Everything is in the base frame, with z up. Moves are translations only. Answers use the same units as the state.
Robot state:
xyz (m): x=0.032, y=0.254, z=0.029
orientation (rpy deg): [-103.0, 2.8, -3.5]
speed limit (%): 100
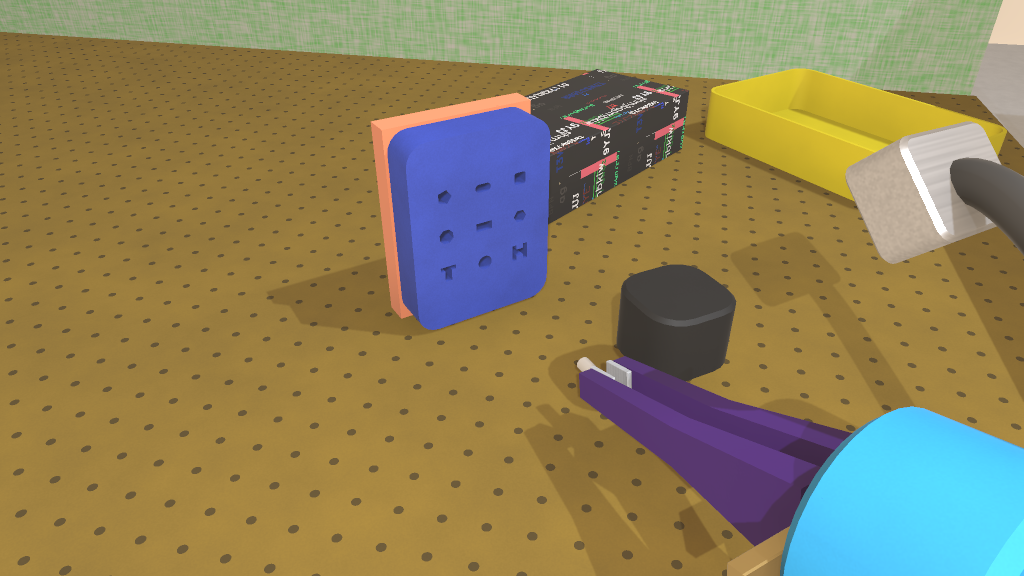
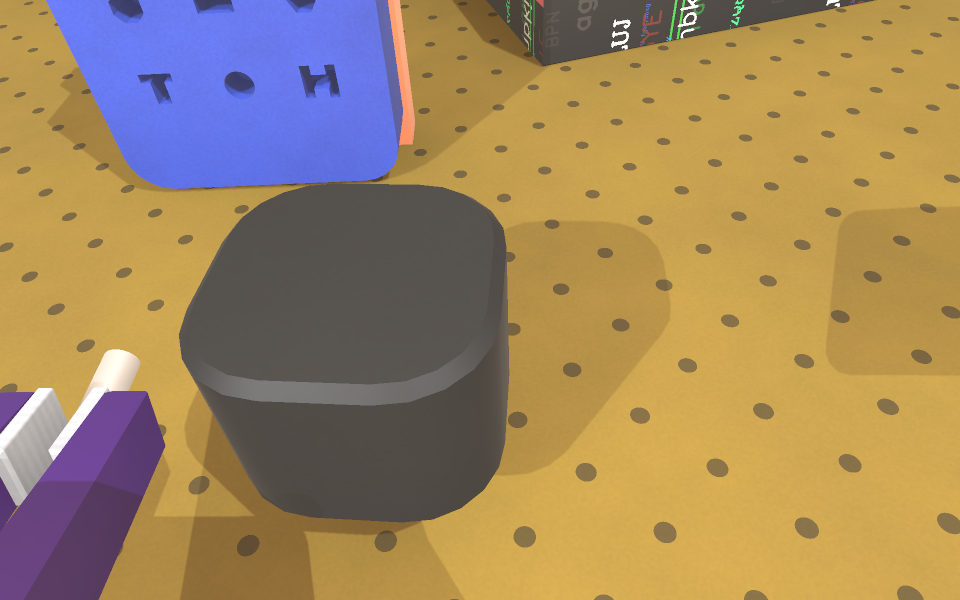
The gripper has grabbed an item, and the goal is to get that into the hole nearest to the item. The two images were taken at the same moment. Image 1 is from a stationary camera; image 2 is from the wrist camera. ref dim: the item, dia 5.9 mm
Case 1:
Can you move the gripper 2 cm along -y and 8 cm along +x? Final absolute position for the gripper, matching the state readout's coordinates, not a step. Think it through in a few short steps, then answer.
Now at x=0.032, y=0.254, z=0.029
Move by x=0.080, y=-0.020, z=0.000
x: 0.032 + 0.080 = 0.112
y: 0.254 - 0.020 = 0.234
z: 0.029 + 0.000 = 0.029
Answer: x=0.112, y=0.234, z=0.029
